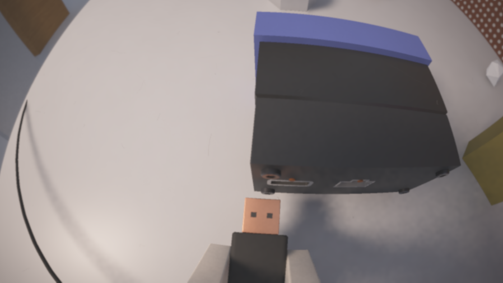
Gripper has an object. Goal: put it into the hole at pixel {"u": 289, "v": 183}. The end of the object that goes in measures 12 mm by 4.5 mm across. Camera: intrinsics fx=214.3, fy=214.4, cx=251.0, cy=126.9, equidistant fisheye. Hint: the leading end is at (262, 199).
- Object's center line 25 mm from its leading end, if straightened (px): (256, 270)
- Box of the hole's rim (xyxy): [270, 180, 310, 185]
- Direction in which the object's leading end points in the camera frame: [0.08, -0.88, 0.46]
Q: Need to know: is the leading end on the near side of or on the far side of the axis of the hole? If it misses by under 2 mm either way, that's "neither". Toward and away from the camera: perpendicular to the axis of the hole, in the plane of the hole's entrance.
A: Far side
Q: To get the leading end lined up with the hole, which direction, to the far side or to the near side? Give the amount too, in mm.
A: Near side, 4.5 mm
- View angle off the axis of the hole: 77 degrees
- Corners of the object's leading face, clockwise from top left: (244, 197), (280, 199), (279, 201), (245, 199)
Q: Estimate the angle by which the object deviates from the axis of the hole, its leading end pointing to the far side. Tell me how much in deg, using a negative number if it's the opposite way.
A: 0
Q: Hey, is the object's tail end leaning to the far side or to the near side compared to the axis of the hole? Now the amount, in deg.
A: 0 degrees
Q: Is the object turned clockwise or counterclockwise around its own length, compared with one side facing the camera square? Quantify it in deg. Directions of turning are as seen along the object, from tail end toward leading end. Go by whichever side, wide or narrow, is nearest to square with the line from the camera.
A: 0 degrees
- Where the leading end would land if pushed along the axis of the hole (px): (263, 185)
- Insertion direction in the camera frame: [0.08, -0.88, 0.46]
